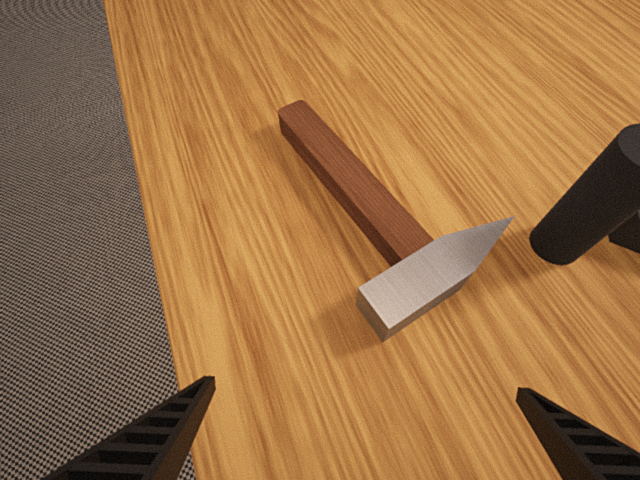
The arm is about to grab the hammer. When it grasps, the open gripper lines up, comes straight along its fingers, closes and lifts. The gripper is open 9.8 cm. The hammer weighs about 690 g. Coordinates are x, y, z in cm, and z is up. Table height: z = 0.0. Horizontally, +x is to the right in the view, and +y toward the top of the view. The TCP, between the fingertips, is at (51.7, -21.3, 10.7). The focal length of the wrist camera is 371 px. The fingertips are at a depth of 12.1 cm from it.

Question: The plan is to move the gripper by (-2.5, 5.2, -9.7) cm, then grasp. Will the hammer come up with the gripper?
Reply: No
